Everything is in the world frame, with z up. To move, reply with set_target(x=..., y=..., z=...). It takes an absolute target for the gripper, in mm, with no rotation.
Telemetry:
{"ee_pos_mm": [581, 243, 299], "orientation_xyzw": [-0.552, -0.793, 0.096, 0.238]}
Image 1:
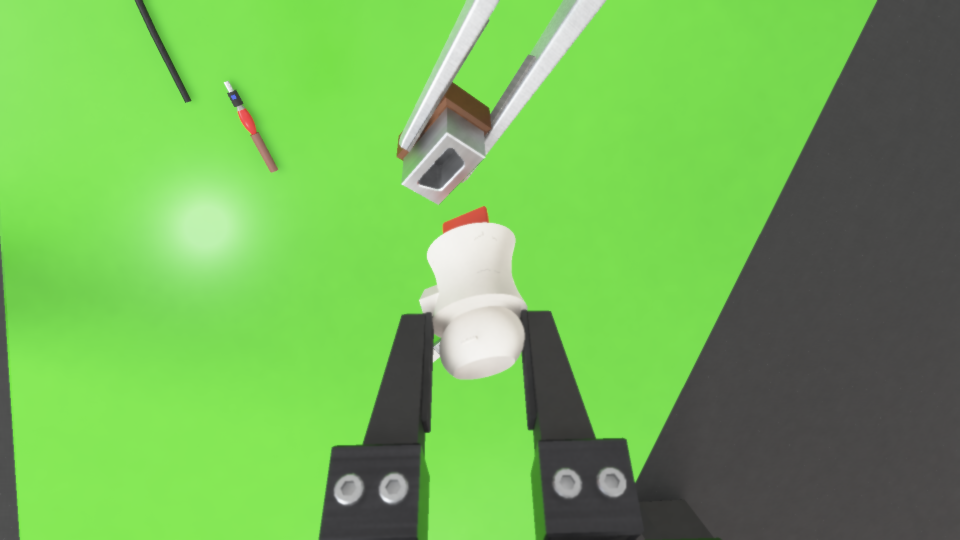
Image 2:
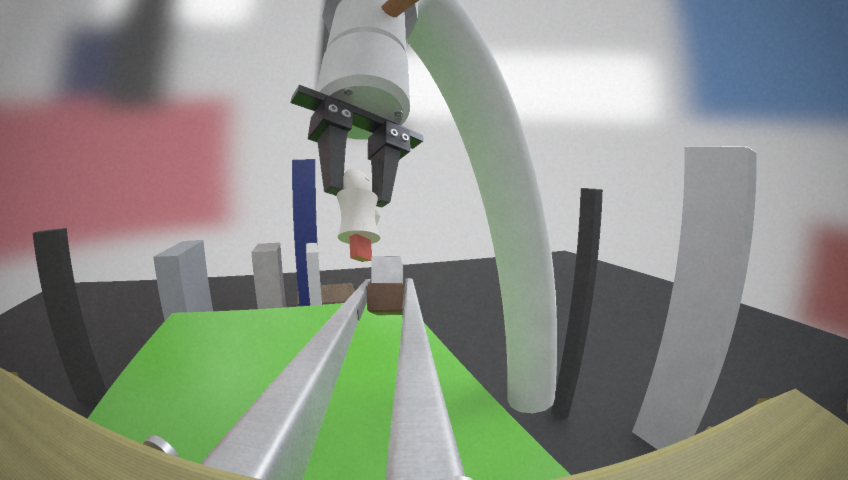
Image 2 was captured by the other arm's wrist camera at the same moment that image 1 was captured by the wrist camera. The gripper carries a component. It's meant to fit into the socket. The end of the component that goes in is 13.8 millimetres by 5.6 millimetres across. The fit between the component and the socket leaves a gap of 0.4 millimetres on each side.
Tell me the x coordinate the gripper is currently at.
581 mm

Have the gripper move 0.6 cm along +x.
set_target(x=587, y=243, z=299)
